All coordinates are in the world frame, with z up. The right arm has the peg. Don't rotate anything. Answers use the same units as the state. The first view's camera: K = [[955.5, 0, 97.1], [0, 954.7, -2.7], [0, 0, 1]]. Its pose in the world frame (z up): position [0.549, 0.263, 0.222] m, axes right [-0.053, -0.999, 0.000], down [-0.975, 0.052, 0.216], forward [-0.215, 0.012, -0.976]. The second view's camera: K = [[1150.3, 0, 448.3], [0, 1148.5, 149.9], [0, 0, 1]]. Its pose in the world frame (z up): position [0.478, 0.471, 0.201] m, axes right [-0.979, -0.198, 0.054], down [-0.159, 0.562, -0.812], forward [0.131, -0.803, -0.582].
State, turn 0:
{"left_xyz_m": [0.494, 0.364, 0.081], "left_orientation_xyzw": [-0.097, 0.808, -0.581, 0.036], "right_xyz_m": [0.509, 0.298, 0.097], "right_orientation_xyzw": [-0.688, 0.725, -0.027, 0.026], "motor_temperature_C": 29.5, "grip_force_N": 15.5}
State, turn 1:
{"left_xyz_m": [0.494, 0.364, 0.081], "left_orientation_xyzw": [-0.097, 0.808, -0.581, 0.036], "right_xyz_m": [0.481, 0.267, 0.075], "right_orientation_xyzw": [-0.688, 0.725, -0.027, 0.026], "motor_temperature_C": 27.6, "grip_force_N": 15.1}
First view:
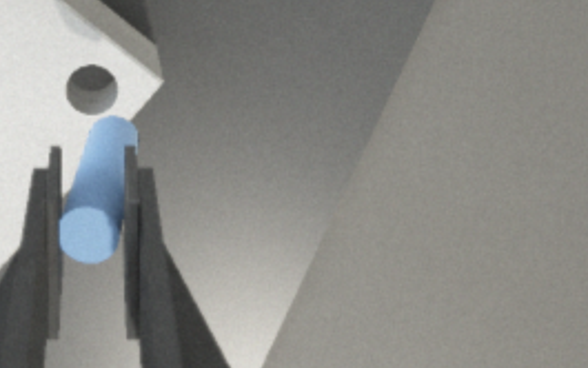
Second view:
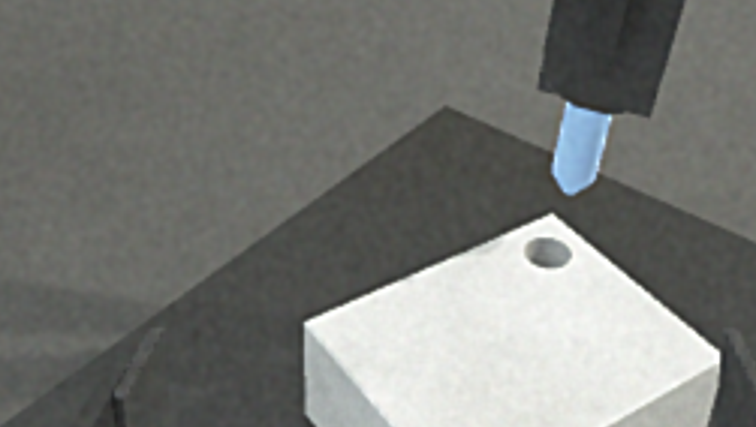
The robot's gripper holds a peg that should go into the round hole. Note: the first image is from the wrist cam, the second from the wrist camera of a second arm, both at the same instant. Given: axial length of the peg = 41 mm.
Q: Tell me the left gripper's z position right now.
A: 0.081
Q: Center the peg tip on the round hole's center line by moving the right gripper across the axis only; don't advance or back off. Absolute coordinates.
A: [0.484, 0.272, 0.075]
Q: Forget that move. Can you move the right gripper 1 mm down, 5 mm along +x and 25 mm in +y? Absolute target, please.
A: [0.486, 0.292, 0.074]
